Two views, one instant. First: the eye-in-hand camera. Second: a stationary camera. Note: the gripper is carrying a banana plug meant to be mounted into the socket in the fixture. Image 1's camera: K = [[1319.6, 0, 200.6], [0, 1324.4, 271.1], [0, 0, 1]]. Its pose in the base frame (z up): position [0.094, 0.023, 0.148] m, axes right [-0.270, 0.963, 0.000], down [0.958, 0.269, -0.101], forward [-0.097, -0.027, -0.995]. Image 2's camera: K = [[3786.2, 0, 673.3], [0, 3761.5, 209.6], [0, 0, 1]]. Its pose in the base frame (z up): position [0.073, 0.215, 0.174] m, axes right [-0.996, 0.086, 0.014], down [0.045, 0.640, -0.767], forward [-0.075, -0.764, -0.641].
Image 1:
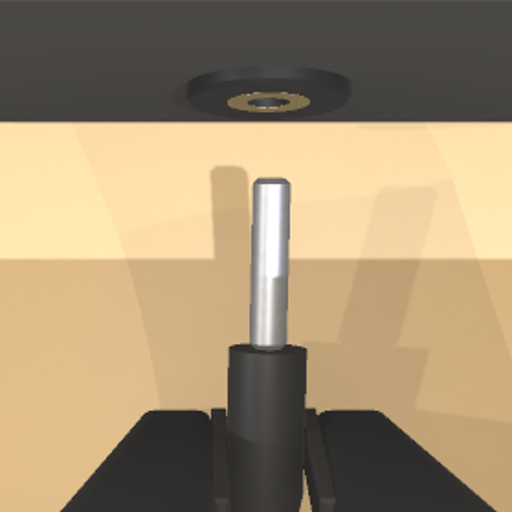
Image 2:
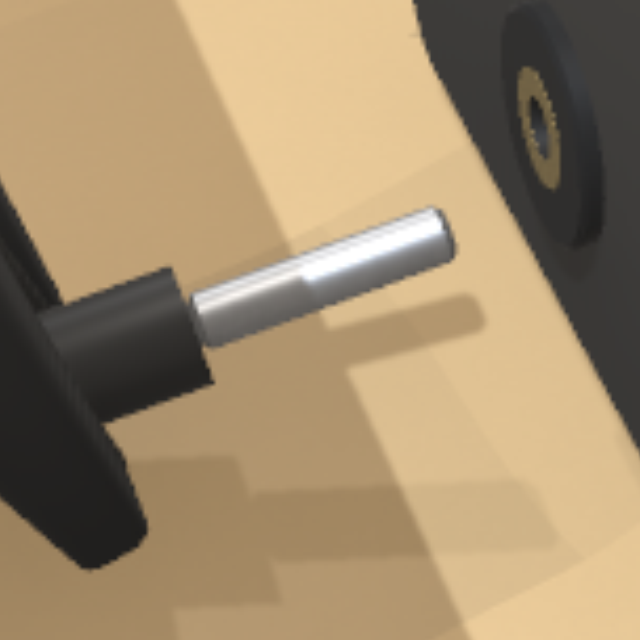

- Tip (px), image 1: [272, 178]
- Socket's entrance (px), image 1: [268, 102]
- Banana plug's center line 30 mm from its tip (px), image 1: [265, 460]
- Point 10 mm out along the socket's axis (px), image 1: [269, 201]
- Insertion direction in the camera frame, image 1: [0.00, -0.99, 0.10]
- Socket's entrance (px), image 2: [539, 127]
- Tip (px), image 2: [450, 230]
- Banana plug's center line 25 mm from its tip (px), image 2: [91, 361]
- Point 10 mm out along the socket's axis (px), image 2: [393, 160]
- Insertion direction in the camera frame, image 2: [0.94, -0.22, 0.28]
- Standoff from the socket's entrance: 0.0065 m
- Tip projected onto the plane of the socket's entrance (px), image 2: [543, 209]
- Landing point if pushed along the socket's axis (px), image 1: [271, 116]

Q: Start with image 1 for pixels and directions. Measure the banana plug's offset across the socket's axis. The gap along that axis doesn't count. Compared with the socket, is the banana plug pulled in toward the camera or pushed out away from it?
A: Pushed out

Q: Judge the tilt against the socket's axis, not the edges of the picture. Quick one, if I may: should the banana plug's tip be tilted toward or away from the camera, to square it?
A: Away

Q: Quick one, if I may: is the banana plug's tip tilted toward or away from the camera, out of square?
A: Toward

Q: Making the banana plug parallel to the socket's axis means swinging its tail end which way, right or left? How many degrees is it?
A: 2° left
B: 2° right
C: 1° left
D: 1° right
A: B

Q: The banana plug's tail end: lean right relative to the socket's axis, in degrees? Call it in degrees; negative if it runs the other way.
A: -2

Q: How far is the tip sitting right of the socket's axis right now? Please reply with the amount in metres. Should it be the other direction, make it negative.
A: 0.0003

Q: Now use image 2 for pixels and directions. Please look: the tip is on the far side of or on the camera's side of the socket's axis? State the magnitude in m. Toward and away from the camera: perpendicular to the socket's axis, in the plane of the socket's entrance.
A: Far side, 0.0038 m
